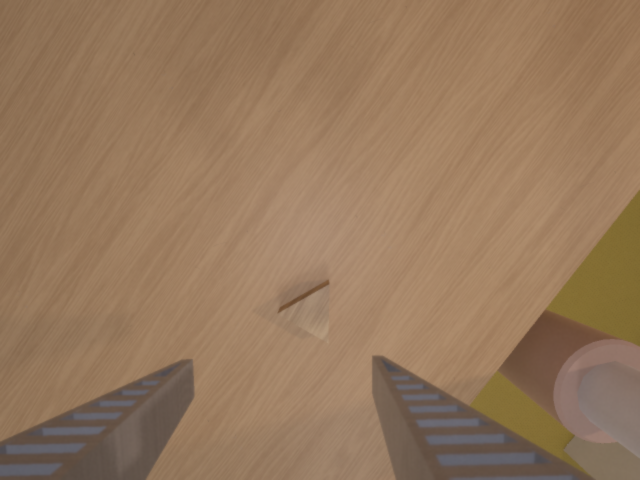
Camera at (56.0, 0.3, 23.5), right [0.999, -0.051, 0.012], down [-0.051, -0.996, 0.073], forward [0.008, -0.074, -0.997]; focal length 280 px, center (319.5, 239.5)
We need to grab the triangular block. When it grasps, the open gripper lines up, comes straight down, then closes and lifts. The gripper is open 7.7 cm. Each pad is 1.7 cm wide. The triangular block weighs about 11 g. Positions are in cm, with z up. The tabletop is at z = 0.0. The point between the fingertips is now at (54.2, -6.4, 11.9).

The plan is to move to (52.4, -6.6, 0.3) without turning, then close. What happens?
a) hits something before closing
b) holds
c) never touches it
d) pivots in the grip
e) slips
a

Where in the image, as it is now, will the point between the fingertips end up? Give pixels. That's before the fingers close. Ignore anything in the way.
(278, 303)

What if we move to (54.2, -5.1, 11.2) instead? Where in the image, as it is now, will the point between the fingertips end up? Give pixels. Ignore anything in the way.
(283, 341)

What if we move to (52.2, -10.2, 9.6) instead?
(254, 423)

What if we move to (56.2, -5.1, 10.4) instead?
(325, 330)

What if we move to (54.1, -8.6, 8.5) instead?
(289, 379)

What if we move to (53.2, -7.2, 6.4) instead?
(278, 340)

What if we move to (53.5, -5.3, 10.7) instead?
(269, 339)
